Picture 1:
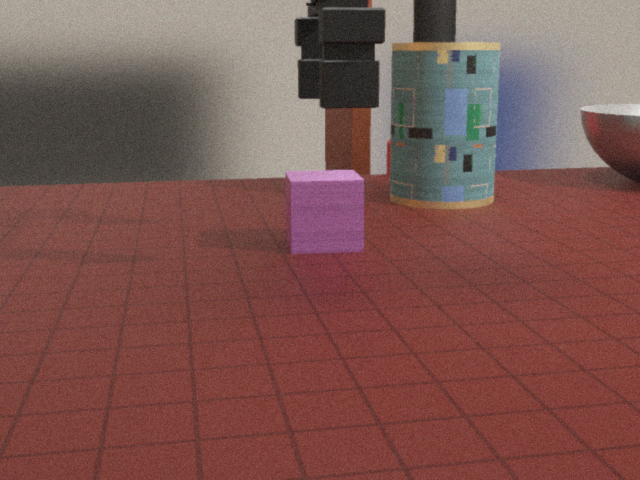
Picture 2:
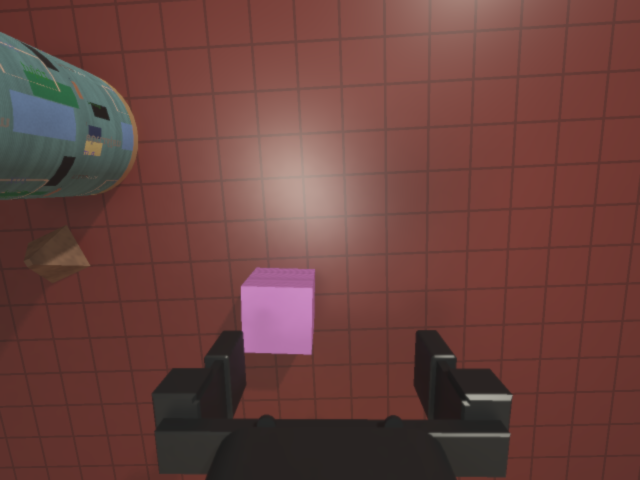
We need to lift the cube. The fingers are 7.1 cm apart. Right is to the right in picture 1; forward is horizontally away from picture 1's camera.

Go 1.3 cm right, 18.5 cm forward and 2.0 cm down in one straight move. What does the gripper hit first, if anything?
Nothing
